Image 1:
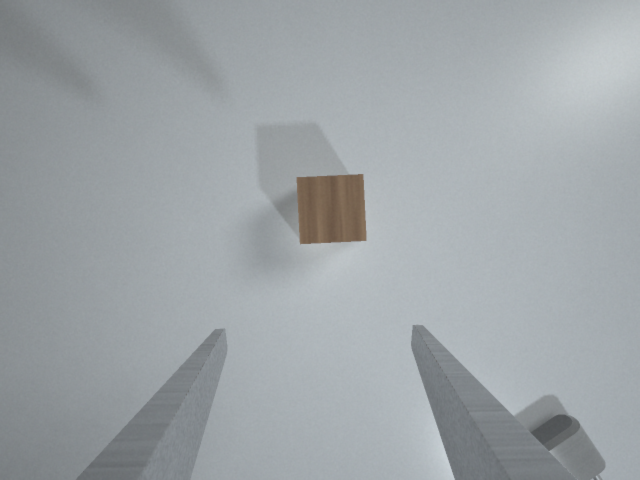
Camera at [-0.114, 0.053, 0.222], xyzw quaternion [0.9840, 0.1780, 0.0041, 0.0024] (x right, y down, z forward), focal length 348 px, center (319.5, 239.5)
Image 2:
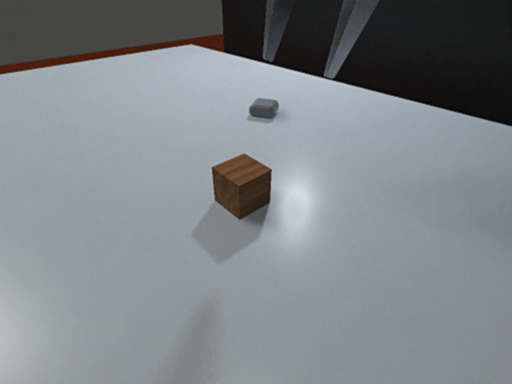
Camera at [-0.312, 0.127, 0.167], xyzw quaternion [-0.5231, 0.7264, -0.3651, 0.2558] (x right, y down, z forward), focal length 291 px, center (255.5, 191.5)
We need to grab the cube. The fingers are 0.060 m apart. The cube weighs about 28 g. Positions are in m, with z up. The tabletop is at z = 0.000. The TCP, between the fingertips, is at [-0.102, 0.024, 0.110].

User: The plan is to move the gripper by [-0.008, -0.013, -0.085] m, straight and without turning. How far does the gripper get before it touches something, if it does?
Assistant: All the way

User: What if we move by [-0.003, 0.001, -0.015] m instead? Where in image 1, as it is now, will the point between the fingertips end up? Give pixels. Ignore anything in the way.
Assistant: [312, 319]

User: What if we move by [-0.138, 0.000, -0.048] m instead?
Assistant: [36, 202]

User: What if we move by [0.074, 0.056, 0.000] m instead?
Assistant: [591, 256]
